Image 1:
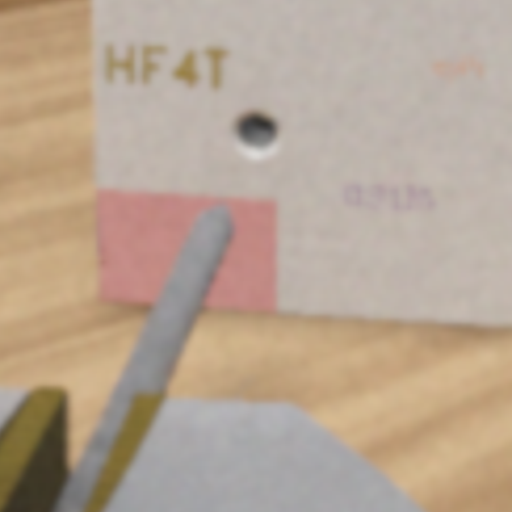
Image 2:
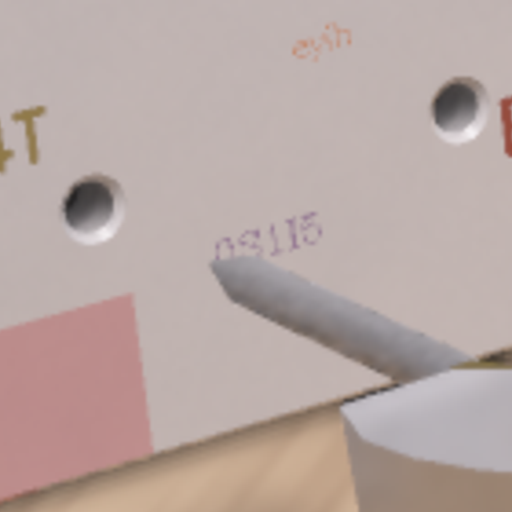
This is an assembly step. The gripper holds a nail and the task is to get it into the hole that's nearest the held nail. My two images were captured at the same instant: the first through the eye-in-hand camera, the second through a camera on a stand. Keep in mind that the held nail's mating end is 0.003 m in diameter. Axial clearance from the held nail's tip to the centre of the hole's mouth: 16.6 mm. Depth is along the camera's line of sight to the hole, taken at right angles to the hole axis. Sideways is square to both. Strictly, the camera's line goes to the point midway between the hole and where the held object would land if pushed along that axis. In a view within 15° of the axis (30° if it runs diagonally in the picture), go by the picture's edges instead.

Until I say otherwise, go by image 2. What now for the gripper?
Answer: It's lined up and straight, so guide it straight in.
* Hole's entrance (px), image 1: [256, 133]
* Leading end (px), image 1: [224, 205]
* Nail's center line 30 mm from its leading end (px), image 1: [142, 385]
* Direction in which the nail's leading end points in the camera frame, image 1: [0.06, -0.25, 0.97]
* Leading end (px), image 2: [212, 264]
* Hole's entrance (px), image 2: [93, 209]
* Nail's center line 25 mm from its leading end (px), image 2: [411, 358]
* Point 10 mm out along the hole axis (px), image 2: [163, 242]
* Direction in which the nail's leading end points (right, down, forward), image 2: [-0.57, -0.10, 0.82]
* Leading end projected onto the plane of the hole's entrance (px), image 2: [94, 209]
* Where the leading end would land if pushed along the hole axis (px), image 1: [257, 133]
